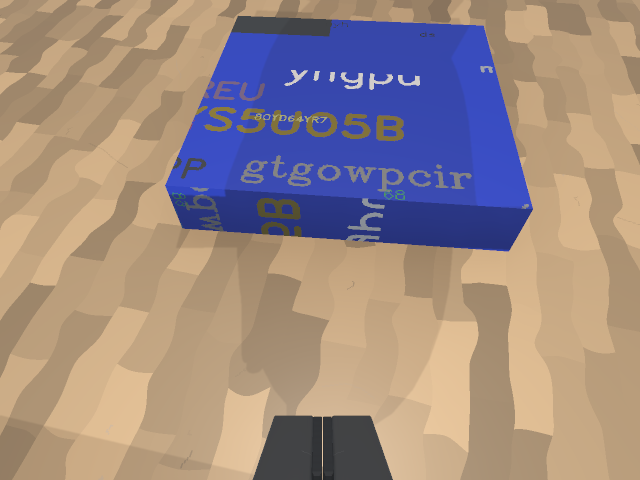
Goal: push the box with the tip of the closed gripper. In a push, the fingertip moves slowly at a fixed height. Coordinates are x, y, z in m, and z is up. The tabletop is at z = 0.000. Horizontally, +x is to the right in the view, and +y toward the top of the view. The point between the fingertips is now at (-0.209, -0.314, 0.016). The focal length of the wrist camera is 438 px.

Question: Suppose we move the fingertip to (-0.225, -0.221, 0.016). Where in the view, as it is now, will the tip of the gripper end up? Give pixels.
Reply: (274, 164)

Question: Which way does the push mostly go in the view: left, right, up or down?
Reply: up

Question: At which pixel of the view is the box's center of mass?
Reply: (351, 114)

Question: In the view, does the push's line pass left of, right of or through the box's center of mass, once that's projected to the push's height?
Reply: Left of it

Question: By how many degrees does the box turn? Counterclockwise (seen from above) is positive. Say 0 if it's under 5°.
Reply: -9

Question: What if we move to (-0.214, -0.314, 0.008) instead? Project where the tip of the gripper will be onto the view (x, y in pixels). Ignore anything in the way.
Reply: (299, 464)
